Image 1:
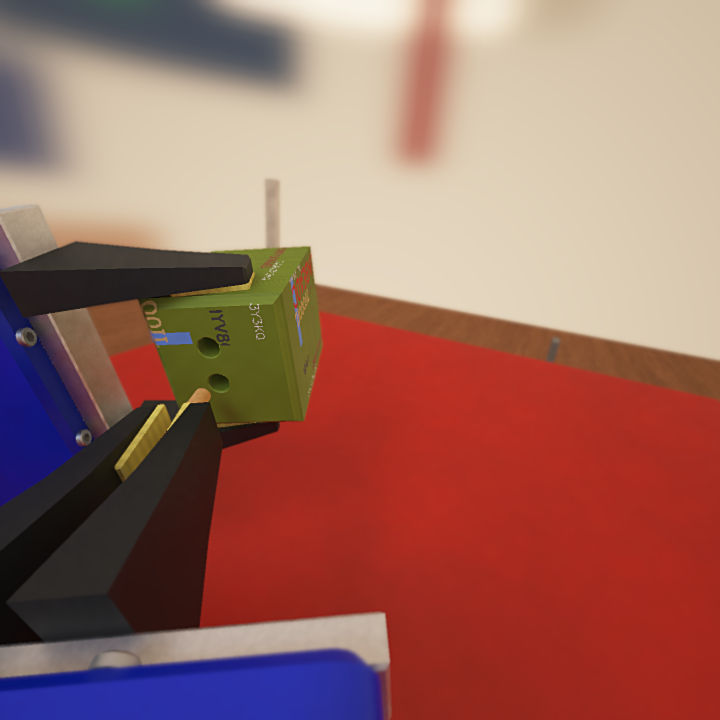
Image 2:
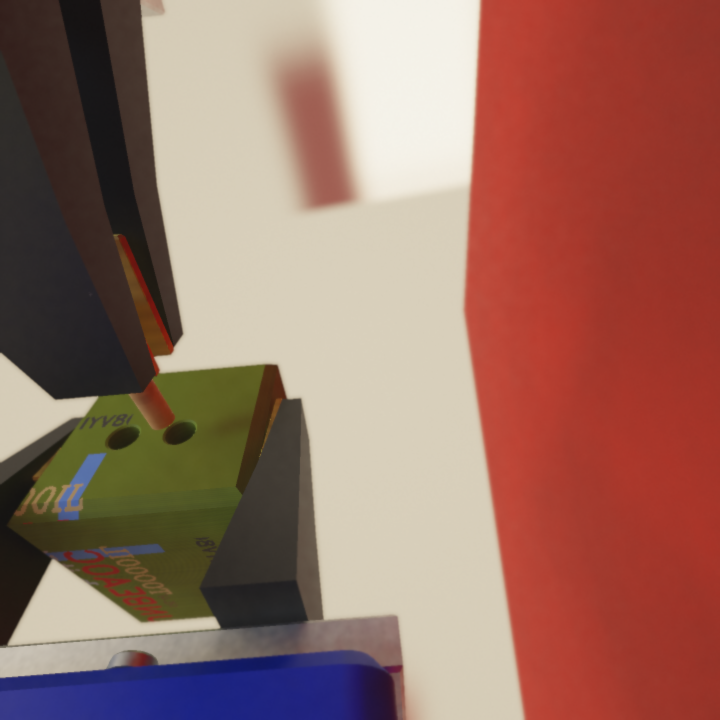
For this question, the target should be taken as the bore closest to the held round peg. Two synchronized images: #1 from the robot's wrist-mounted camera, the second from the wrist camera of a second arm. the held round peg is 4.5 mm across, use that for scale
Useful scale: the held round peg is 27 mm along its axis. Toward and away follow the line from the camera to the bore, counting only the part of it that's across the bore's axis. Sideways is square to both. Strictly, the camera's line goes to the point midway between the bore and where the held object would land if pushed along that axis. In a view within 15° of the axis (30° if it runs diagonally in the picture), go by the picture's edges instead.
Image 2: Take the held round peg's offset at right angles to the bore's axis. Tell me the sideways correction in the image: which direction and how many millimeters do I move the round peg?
Right, 1.6 mm
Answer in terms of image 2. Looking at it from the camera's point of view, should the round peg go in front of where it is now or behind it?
behind
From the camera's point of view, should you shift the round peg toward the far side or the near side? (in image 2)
The far side
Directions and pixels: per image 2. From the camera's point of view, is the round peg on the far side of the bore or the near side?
The near side
